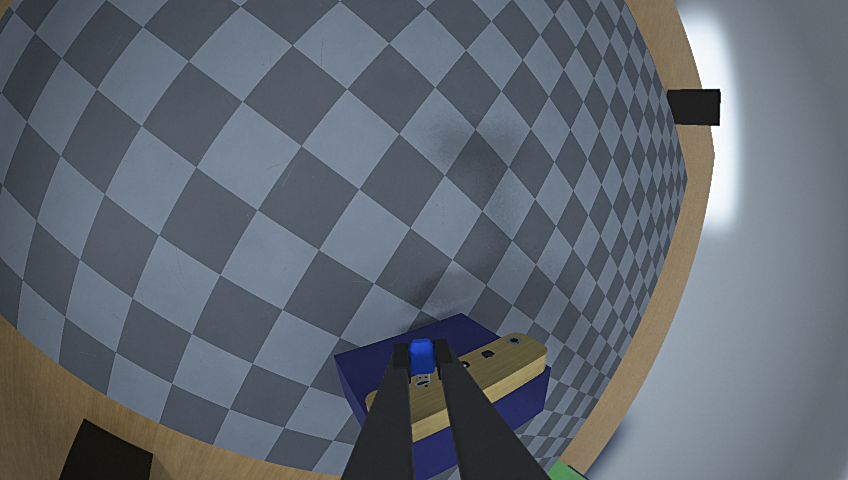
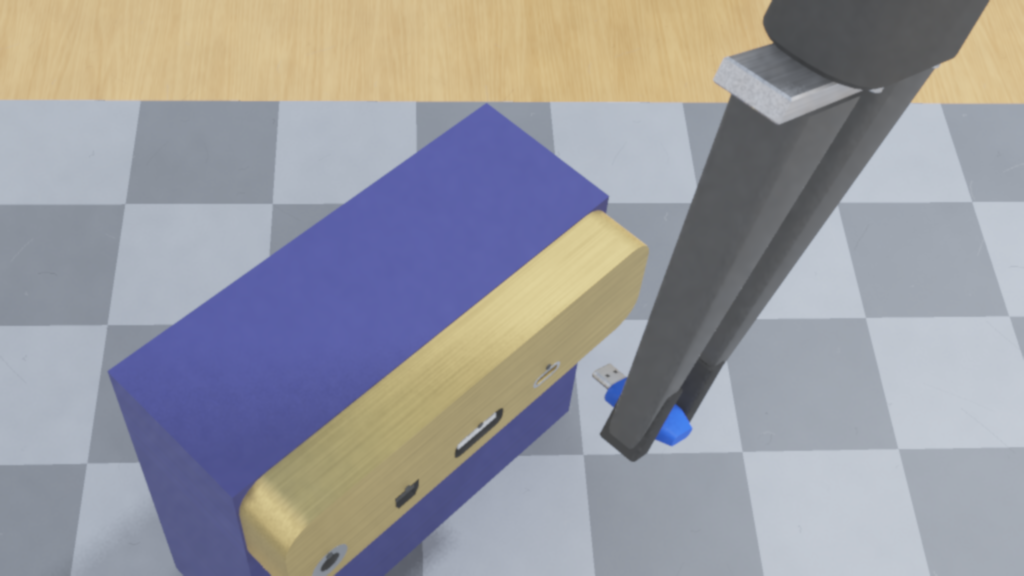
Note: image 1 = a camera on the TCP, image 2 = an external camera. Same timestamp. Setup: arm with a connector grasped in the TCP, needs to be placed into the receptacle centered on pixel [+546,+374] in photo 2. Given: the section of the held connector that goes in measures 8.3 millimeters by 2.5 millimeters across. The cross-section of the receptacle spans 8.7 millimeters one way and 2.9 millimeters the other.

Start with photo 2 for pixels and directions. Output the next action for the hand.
Swing the connector's back end 2 degrees away from the viewer, pivoting on its tip. Roll it 25 degrees anticlockwise, as seen from its back end. Move the connector 1.05 cm toward the bottom of the picture and 0.82 cm away from the viewer. Then guide it straight in.
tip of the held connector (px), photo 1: (423, 380)
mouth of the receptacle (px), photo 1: (422, 382)
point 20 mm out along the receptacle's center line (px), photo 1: (420, 358)
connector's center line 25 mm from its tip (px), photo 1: (421, 346)
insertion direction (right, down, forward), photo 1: [0.08, 0.96, 0.26]
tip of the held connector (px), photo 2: (600, 369)
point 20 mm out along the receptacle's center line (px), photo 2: (600, 419)
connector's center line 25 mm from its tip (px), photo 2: (670, 428)
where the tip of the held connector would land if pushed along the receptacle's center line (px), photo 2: (563, 339)
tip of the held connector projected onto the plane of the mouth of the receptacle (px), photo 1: (425, 396)
